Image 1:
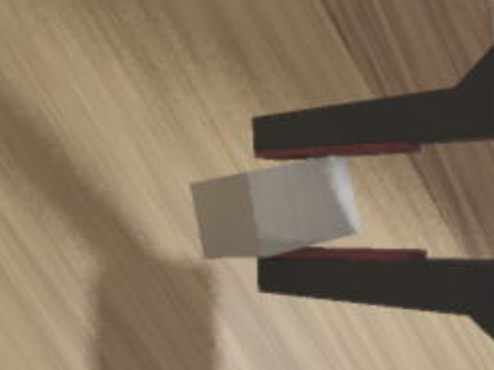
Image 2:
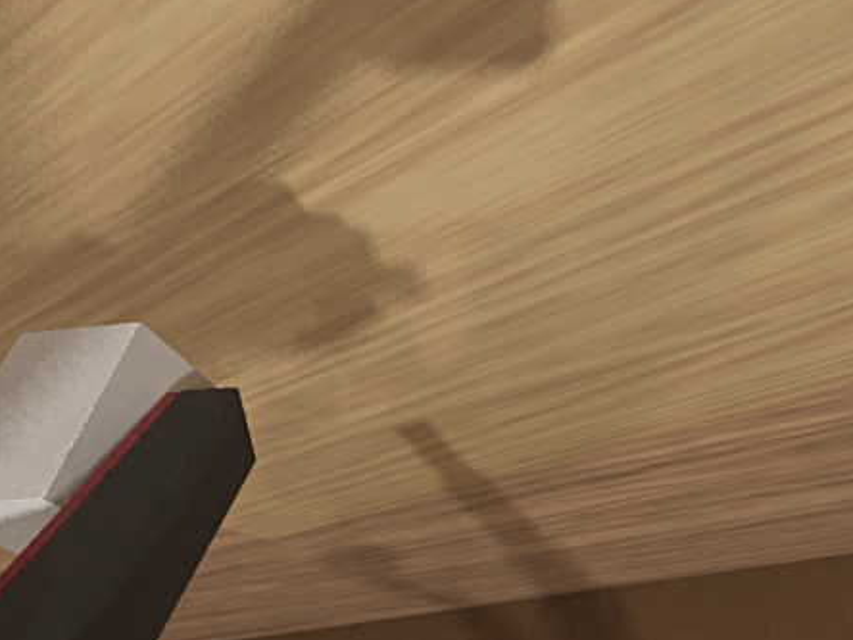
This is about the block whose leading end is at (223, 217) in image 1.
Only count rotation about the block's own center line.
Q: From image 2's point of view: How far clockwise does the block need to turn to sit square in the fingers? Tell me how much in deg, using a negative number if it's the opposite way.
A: -3.8
